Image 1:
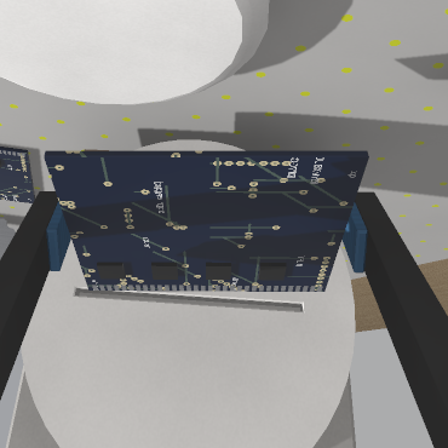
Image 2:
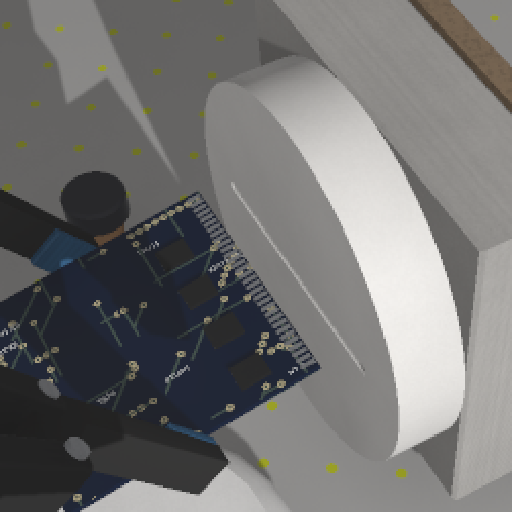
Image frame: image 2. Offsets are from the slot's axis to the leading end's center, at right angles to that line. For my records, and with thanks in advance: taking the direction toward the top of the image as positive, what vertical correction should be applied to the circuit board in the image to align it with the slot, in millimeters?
-3.4 mm
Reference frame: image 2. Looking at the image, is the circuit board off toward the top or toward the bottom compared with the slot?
It's off toward the top of the image.
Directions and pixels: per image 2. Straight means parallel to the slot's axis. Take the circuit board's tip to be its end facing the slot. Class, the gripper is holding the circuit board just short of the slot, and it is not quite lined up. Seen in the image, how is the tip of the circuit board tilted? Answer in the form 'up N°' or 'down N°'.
up 6.2°
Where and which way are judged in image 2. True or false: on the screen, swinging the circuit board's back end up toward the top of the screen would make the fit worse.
False
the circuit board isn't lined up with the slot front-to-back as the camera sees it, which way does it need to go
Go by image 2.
forward, toward the camera
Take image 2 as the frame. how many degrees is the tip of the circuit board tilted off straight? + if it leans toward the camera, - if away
+8.2°
